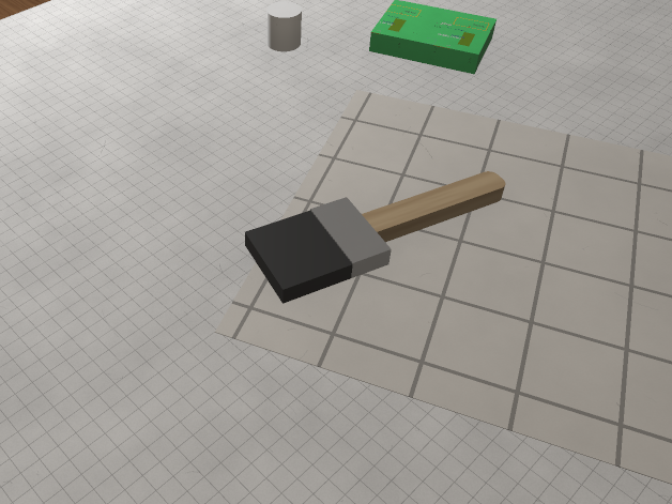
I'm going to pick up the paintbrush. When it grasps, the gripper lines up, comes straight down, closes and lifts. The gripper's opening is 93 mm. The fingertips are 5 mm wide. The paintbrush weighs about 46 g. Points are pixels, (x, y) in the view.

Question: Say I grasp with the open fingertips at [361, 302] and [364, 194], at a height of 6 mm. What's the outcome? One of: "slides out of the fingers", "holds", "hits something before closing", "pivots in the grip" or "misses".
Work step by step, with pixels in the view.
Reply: Way in: clear.
The fingers overlap it by 7 mm from their tips.
Width at the pads: 44 mm
Once gripped, the pads press on it about 30° from head-on.
Weight: about 46 g
Center of mass: [361, 232], 5 mm horizontally from the middle of where it's gripped
The pads can hold that.
Answer: holds
